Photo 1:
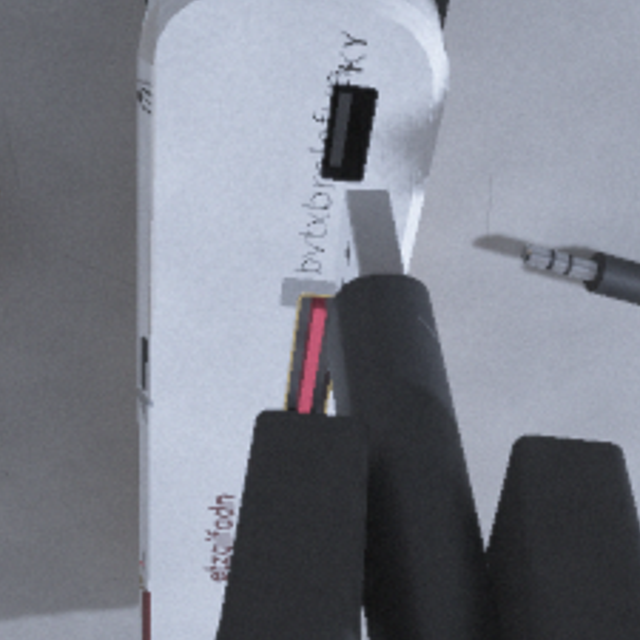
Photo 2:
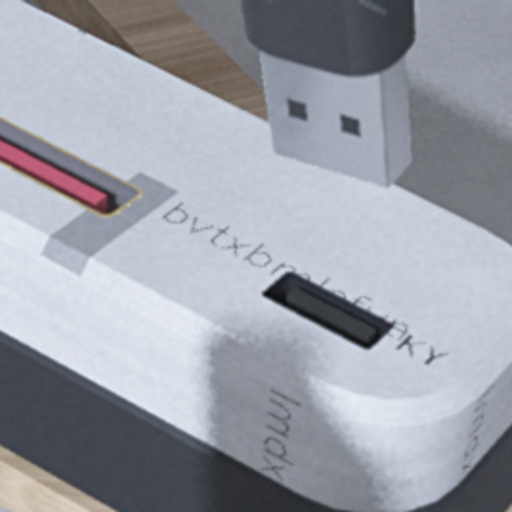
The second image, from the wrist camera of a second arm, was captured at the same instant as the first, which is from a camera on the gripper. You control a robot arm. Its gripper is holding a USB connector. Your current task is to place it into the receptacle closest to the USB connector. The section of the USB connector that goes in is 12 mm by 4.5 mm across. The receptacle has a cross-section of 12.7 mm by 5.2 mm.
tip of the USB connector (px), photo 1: x=359, y=230
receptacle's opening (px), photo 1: x=348, y=135
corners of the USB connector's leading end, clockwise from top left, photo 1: x=344, y=187, x=388, y=187, x=374, y=269, x=333, y=269
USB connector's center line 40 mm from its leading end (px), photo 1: x=421, y=575
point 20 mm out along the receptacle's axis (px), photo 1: x=354, y=241
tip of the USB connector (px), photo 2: x=342, y=159
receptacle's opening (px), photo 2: x=327, y=309
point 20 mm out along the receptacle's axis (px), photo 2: x=351, y=135
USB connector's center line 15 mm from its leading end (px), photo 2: x=327, y=6
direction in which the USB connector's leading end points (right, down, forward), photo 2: [0.02, 0.64, 0.77]
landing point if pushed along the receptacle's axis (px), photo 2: x=322, y=312
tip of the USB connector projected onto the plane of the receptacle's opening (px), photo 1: x=353, y=137
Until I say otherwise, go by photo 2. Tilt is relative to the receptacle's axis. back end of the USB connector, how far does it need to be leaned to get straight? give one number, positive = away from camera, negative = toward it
+2°
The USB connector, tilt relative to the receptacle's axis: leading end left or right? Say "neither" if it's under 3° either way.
right
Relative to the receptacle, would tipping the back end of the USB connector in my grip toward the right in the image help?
Yes
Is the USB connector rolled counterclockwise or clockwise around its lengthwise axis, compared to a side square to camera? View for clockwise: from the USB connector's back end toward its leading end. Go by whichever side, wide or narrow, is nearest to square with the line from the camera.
clockwise
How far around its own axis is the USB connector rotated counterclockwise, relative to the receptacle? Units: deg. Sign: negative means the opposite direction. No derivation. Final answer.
3
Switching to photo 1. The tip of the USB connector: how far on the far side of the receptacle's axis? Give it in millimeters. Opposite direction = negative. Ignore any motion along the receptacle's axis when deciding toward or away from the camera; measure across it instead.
0.4
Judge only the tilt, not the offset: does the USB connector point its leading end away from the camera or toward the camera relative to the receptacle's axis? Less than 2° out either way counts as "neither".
toward
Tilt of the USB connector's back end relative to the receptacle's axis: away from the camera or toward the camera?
away
